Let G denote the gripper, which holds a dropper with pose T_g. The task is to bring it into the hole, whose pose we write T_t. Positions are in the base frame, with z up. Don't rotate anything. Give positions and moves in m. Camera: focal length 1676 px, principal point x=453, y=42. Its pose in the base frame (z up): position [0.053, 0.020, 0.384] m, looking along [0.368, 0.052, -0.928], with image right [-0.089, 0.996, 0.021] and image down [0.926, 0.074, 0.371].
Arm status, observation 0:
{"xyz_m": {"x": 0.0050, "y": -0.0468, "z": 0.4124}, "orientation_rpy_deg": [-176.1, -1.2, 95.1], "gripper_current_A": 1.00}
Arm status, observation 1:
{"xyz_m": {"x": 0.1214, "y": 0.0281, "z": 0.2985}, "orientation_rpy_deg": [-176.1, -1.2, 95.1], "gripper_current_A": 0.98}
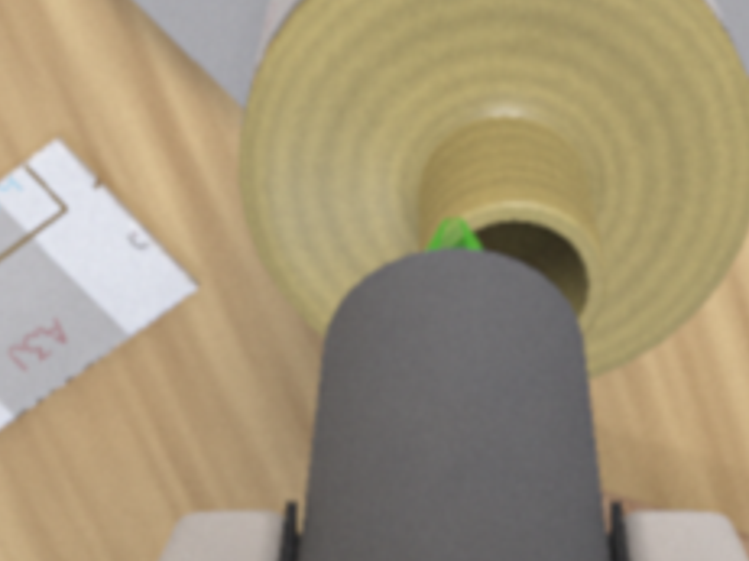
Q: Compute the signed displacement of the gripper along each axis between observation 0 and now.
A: {"x": 0.1164, "y": 0.0749, "z": -0.1139}
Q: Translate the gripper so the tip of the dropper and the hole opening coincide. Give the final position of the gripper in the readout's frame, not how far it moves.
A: {"x": 0.1284, "y": 0.0340, "z": 0.2953}
